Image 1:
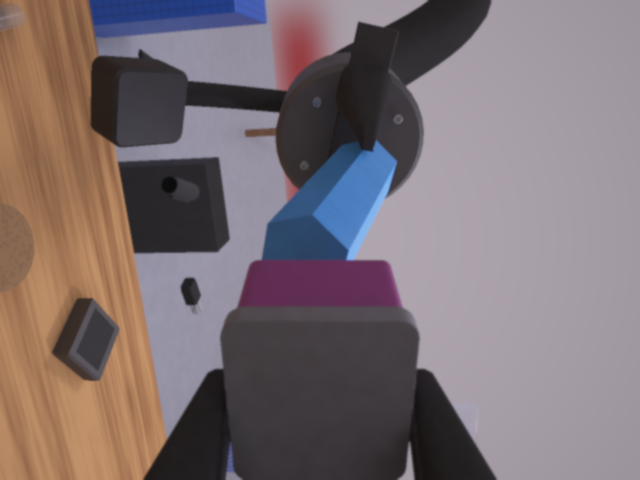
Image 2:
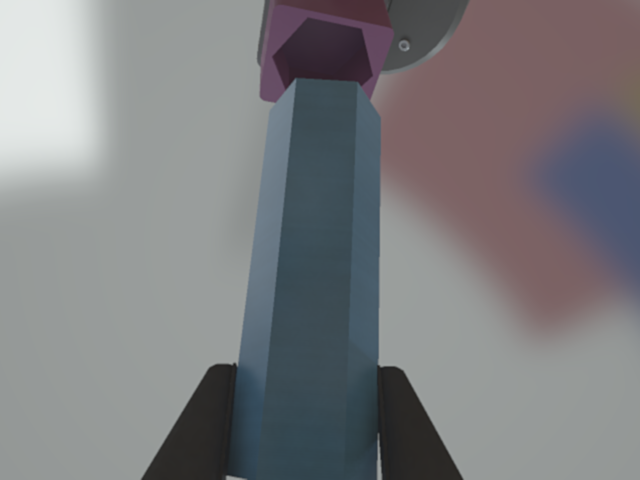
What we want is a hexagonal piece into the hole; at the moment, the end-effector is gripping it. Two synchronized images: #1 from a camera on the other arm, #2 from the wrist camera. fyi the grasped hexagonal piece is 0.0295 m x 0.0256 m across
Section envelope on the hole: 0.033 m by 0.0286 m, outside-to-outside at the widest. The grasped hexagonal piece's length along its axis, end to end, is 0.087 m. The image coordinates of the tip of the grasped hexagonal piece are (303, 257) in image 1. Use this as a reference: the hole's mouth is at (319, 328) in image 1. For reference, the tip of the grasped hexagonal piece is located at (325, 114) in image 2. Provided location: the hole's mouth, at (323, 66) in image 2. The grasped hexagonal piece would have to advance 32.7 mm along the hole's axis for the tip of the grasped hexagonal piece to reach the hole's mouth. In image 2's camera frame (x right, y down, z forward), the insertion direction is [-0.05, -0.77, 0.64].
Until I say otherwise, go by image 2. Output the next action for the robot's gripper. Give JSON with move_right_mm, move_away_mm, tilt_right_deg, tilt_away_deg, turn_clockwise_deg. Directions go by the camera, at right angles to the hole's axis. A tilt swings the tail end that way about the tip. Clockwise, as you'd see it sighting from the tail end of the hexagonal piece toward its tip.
{"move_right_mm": 0.9, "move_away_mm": 5.7, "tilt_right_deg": 8, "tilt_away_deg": -15, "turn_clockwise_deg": 12}
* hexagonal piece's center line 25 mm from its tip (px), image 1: (326, 223)
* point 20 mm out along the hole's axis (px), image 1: (319, 286)
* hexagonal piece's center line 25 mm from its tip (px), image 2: (319, 197)
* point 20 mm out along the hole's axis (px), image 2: (327, 103)
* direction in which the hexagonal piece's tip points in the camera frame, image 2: [0.06, -0.91, 0.40]
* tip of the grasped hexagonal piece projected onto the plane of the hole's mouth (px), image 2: (318, 50)
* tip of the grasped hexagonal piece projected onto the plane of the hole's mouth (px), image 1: (298, 318)

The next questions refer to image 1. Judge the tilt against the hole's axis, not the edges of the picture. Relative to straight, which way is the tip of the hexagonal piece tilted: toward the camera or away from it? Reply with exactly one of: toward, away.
away

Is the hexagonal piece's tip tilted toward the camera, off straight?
No.
